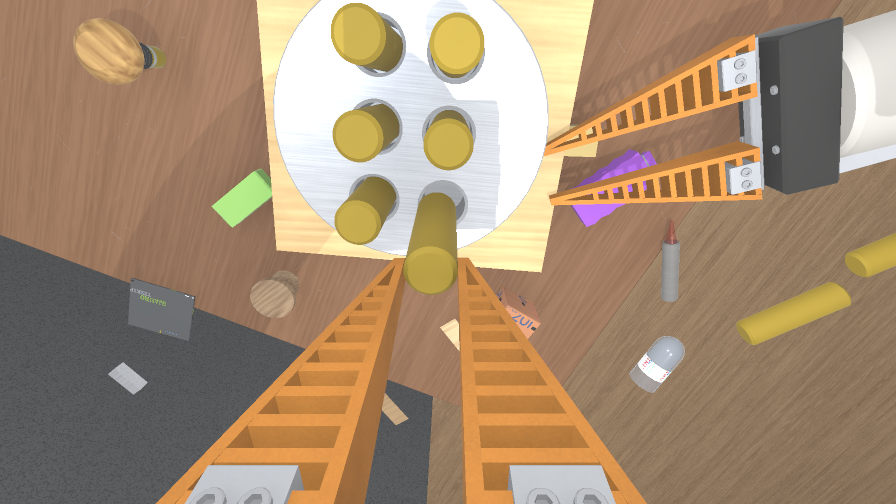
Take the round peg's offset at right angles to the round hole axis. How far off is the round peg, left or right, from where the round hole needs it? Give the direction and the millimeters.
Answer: 3 mm left
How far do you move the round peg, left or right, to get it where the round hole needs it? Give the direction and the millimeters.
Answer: 3 mm right
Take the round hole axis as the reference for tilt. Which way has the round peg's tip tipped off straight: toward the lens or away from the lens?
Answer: Toward the lens, by 3°.
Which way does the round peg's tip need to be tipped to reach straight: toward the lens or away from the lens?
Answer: Away from the lens, by 3°.
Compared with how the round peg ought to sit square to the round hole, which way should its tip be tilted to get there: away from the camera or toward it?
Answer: Away from the camera
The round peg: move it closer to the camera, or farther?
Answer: Closer
